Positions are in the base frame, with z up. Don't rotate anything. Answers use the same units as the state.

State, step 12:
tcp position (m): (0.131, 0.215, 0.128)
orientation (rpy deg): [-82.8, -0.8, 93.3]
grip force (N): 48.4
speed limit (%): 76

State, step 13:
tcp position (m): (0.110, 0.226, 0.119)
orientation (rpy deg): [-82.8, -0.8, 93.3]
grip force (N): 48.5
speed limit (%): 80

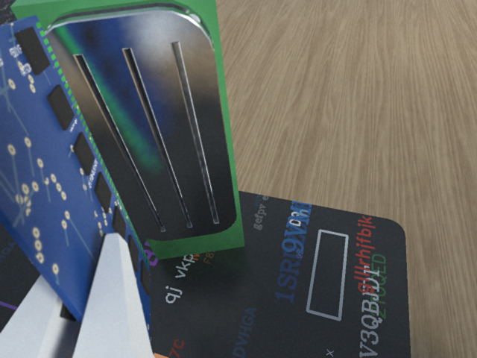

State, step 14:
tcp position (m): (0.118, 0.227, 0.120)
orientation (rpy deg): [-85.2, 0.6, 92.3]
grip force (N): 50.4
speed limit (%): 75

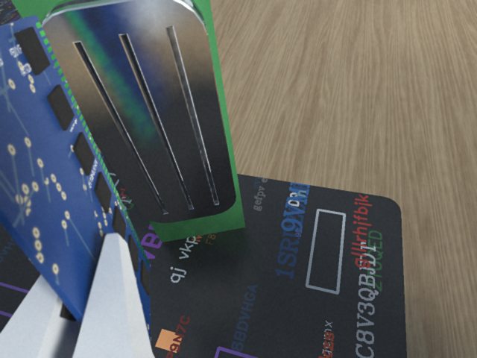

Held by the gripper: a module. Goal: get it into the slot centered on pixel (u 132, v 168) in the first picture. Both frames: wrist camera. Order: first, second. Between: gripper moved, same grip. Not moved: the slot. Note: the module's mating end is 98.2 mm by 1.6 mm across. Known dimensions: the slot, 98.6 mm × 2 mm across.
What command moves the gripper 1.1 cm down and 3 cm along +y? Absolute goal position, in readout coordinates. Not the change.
(0.118, 0.257, 0.109)
